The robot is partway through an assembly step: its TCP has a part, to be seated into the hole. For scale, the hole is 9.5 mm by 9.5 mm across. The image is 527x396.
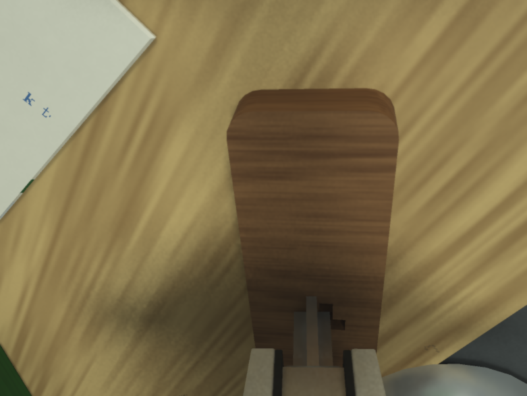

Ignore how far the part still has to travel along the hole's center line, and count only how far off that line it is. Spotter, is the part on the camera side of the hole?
Yes
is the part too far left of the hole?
yes
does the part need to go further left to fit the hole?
no
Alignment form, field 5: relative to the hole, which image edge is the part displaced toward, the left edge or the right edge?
Left edge
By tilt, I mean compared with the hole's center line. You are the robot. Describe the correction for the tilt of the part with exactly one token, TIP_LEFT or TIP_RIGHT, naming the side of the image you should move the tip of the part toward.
TIP_RIGHT
